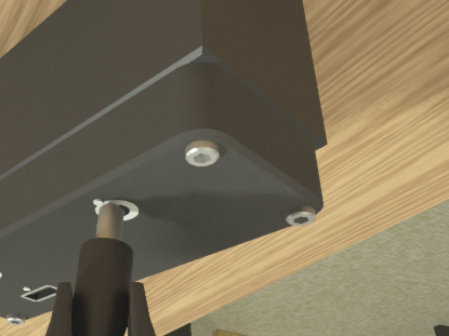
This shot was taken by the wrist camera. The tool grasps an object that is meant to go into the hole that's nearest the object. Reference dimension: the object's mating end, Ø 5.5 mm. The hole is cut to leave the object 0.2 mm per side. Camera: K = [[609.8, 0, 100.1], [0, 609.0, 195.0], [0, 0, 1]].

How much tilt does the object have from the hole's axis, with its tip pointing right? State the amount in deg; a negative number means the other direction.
3.5
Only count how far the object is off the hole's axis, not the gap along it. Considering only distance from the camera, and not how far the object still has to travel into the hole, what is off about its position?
It is too close to the camera
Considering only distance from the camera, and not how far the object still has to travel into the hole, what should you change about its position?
Move it farther from the camera
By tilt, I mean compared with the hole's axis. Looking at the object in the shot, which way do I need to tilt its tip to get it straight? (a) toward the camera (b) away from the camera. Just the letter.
a
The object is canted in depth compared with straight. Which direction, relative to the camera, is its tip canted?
Away from the camera
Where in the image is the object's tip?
(111, 208)
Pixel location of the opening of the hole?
(117, 210)
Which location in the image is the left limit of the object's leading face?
(103, 207)
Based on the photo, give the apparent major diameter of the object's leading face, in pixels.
18 px
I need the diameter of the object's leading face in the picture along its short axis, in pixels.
10 px
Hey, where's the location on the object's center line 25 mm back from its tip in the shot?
(99, 314)
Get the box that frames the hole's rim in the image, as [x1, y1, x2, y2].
[104, 204, 129, 216]
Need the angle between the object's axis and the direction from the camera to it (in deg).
56.0 degrees
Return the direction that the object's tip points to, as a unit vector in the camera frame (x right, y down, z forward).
[0.10, -0.81, 0.57]
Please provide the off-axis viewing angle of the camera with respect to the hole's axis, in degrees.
61.2 degrees
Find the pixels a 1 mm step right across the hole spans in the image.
4.5
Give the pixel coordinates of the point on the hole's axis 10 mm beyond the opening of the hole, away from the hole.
(115, 251)
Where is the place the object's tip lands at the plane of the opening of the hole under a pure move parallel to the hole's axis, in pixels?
(112, 202)
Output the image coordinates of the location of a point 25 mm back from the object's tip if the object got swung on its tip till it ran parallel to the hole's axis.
(107, 318)
